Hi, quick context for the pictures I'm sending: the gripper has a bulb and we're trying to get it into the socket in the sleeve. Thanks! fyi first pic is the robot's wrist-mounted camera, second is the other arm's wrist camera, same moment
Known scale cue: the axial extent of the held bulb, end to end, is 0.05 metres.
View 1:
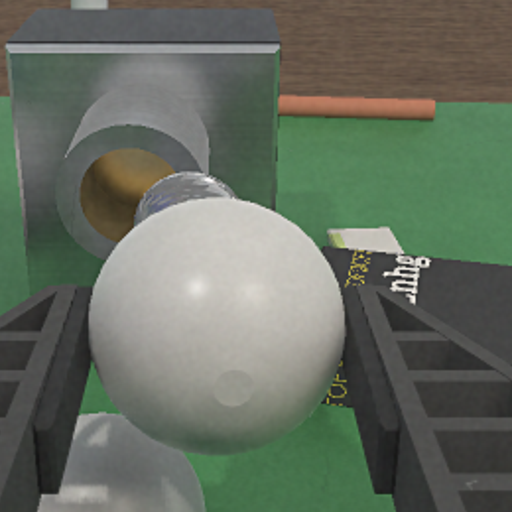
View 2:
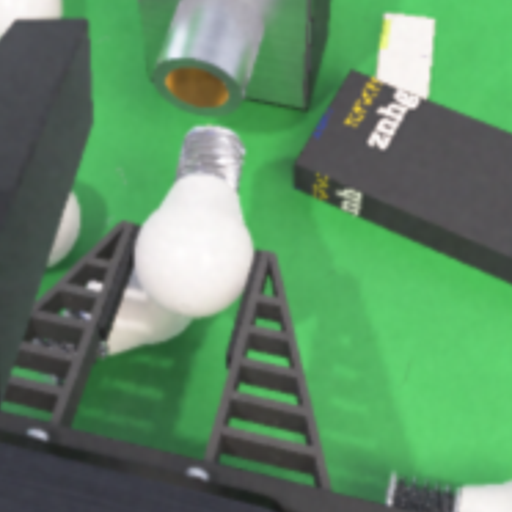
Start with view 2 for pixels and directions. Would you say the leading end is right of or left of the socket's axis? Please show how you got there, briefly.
Leading end at (214, 144), socket at (197, 87)
Gap along the axis ≈ 20.2 mm
Pushed straight in, it lands at (233, 86)
Its miss has a component of 33.6 px right
Scale that way ≈ 3.6 px/mm
Offset = 33.6 / 3.6 = 9.3 mm
=> right

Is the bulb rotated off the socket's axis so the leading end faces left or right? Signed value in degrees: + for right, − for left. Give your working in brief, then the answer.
Leading end at (214, 144)
30 mm back along its center line: (197, 238)
If it were straight, that would be at (183, 241)
The difference has a component of 12.5 px right
At about 4.02 px/mm, that's 12.5 / 4.02 = 3.1 mm
Its tail end leans asin(3.1 / 30) = 6° that way, so its leading end points left
=> -6

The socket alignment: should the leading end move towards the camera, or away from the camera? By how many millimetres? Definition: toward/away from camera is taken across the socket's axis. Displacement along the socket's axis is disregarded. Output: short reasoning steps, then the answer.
View 2: leading end at (214, 144), socket at (197, 87)
View 1: leading end at (188, 223), socket at (131, 197)
Let g be the gap along the axis, d the offset away from view 2's camera, and s the offset to the right in view 2
s ≈ 9.3 mm
In view 2 it looks 12.8 mm out along the axis: 0.82 g + 0.58 d - 0.01 s = 12.8
In view 1 it looks 1.8 mm out along the axis: 0.39 g + 0.92 d - 0.03 s = 1.8
Solving: g = 20.2 mm, d = -6.3 mm
=> away, 6.3 mm

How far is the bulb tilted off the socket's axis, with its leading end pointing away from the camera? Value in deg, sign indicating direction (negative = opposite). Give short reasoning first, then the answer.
If it were straight, the bulb would be seen about 57° from end-on
It's seen about 52° from end-on
Its tail end leans 57 - 52 = 5° towards the camera, so its leading end points away from the camera
=> +5

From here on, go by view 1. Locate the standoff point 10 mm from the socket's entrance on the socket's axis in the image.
(126, 221)

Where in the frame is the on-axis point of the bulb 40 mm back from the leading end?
(221, 343)

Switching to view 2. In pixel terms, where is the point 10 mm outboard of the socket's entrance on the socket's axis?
(187, 115)

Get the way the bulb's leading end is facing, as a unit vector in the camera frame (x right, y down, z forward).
[0.12, -0.72, 0.68]

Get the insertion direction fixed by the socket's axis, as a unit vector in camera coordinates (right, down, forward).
[0.24, -0.75, 0.61]

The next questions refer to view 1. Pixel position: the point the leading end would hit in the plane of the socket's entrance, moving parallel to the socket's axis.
(192, 175)
